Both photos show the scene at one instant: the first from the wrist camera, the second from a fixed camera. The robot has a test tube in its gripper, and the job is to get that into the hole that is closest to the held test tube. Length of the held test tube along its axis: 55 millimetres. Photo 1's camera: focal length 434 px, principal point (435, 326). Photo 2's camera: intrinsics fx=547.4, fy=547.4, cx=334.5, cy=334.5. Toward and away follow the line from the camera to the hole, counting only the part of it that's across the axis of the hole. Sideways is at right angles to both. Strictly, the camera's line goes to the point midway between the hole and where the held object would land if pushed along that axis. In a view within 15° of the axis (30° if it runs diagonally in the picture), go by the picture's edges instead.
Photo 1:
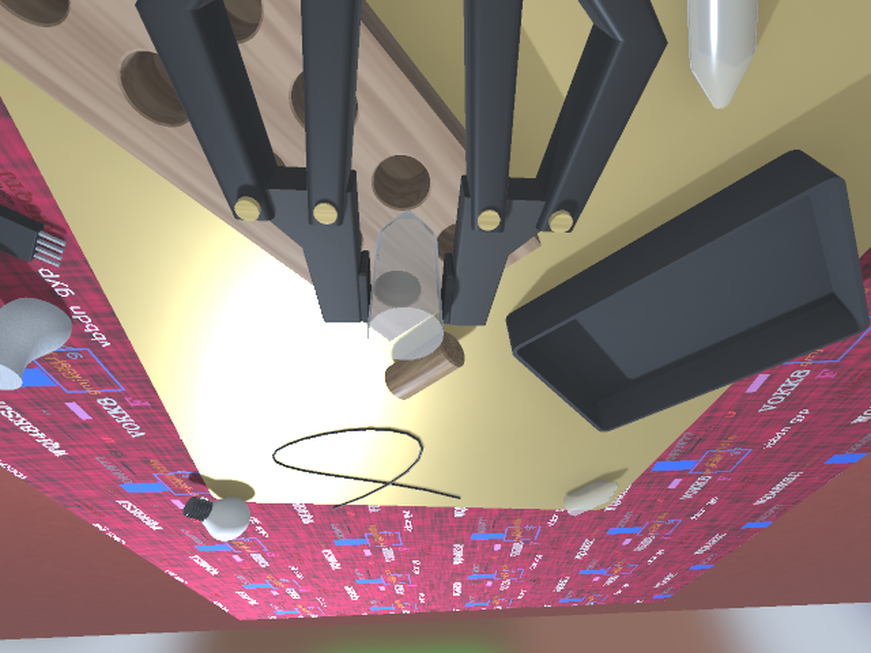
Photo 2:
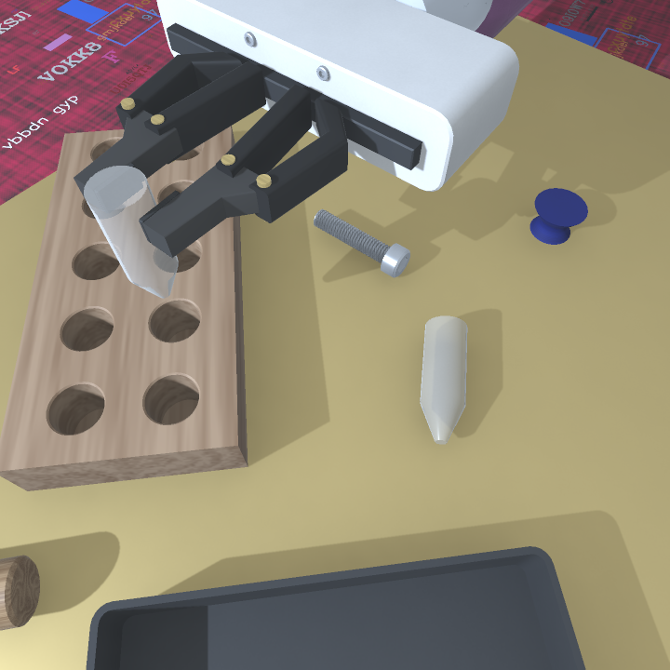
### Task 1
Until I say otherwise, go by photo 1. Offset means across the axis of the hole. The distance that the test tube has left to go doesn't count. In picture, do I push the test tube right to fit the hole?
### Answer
No
